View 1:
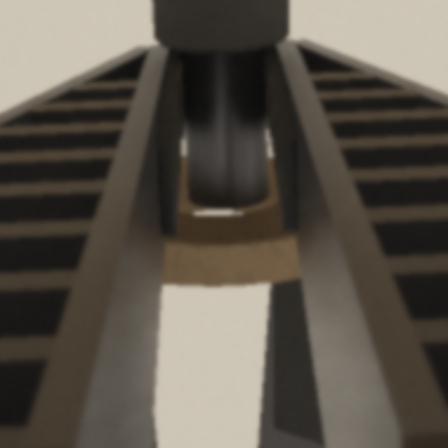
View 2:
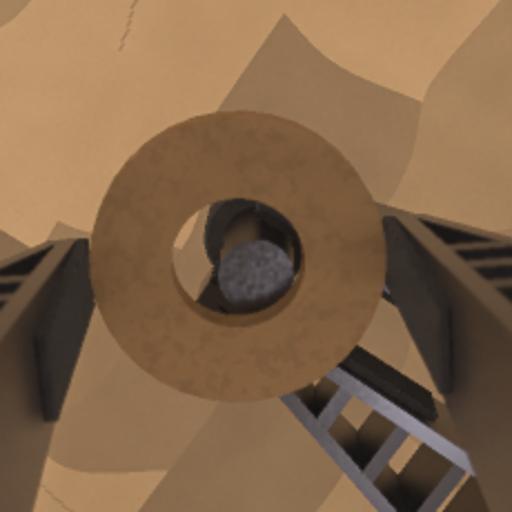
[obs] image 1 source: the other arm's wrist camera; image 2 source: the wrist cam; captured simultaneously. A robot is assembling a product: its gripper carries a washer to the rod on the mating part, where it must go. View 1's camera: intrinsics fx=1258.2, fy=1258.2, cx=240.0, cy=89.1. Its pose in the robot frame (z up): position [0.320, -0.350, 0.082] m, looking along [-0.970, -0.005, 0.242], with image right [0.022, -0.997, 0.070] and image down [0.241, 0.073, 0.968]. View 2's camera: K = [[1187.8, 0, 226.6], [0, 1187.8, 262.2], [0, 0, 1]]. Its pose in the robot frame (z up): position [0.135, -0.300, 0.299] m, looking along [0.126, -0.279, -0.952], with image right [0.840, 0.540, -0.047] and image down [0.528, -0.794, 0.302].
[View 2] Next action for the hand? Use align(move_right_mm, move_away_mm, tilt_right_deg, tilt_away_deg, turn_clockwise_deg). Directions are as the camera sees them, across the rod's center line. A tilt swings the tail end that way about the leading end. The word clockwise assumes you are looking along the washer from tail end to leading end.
align(2.9, 3.5, -3, 0, 0)

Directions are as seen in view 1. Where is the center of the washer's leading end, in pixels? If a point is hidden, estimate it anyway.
(216, 193)

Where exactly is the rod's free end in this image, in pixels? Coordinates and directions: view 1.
(228, 195)

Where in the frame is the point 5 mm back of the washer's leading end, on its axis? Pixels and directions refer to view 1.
(216, 228)

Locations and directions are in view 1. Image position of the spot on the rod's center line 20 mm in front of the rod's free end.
(234, 334)

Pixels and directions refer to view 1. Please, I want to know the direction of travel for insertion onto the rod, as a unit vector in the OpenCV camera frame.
[-0.04, -0.97, -0.25]

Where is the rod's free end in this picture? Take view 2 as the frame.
(256, 276)

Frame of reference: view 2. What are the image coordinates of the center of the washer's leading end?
(237, 253)

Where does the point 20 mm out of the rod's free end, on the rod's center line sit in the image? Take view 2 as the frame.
(253, 320)

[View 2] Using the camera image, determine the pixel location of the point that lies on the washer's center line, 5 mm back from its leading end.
(238, 262)

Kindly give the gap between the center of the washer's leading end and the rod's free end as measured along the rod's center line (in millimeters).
1.1 mm

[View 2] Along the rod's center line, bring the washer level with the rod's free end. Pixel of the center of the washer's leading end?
(237, 251)

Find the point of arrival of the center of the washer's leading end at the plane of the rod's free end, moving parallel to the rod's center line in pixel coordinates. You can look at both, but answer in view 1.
(215, 185)

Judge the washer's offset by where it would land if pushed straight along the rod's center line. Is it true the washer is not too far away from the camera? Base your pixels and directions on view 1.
No

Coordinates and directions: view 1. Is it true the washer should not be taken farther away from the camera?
Yes

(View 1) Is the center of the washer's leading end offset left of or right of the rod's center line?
Left

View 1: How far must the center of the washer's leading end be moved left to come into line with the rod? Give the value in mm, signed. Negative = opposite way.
-1.7
